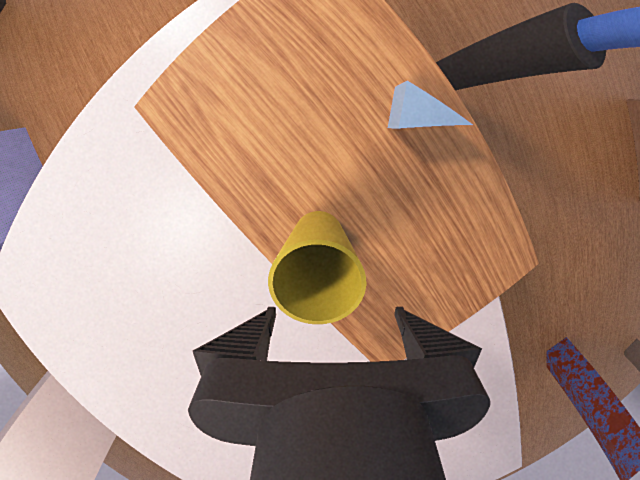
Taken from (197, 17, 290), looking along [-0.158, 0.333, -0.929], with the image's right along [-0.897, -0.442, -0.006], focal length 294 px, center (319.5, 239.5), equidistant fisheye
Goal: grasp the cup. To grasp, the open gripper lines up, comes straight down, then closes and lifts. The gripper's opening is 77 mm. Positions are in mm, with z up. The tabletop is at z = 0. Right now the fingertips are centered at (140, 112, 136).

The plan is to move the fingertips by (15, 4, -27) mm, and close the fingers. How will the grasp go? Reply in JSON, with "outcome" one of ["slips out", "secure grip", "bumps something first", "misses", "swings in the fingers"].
{"outcome": "misses"}
